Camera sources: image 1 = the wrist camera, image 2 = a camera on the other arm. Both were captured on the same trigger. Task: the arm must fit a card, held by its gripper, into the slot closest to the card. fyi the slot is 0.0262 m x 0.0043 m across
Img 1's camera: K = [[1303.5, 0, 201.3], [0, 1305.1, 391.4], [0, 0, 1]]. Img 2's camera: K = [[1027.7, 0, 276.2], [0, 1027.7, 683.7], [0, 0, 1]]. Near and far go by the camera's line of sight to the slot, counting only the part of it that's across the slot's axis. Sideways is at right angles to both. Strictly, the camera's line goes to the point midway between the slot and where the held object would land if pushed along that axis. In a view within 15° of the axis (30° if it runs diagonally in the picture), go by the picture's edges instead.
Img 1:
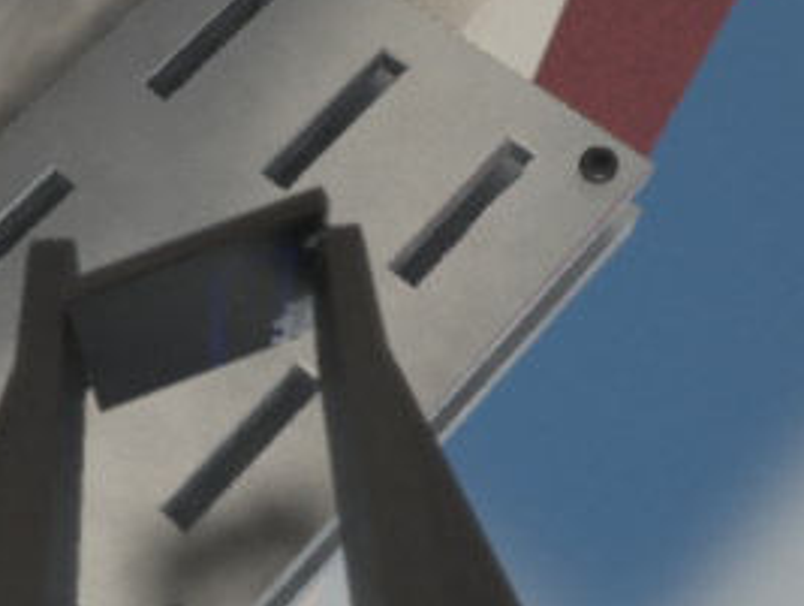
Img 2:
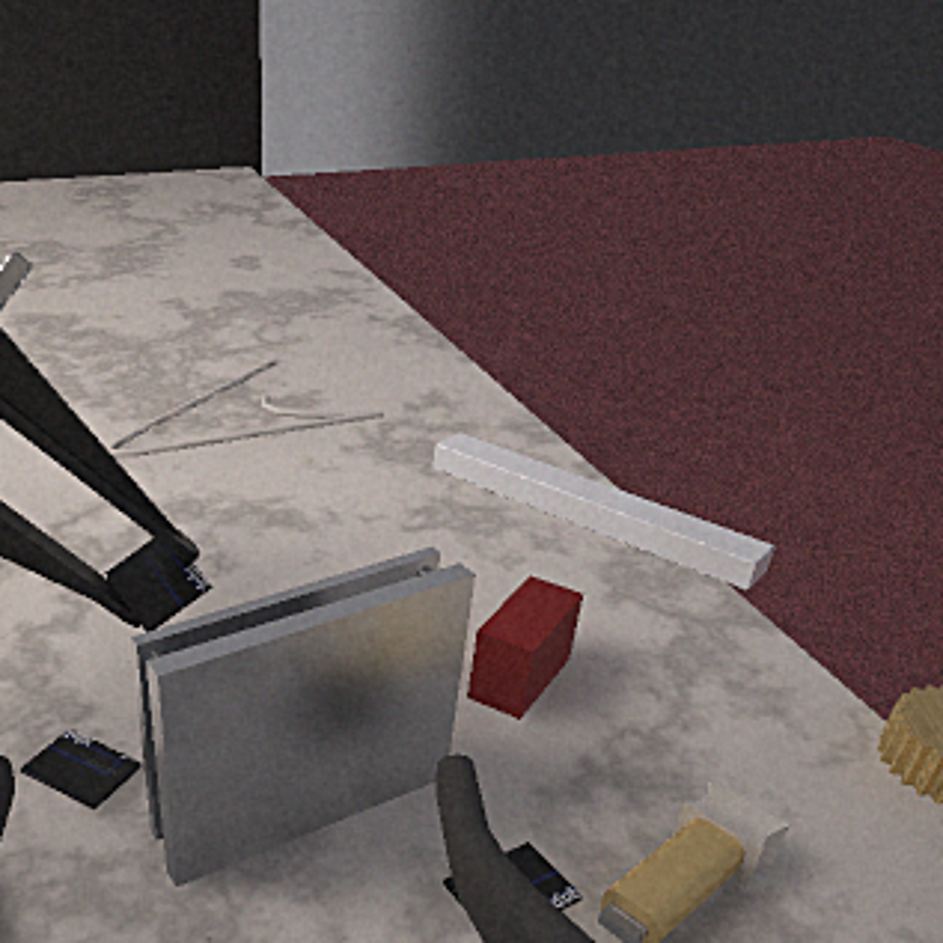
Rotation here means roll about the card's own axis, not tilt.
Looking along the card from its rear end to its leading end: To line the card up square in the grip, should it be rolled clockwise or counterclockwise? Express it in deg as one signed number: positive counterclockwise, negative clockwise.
-19

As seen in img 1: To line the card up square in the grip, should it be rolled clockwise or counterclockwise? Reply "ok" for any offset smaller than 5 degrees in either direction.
Clockwise

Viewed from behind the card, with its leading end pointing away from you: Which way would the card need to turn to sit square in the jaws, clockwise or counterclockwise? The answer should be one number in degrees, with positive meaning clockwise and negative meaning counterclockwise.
19
